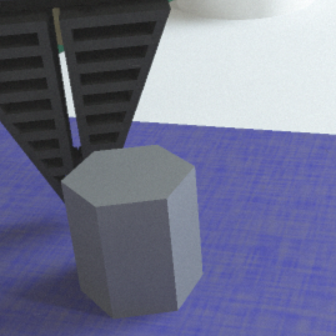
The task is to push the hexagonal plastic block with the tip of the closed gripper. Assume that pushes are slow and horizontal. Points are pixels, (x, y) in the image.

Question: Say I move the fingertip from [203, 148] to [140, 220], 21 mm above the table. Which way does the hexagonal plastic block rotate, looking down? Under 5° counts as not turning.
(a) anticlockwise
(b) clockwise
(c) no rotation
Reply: c
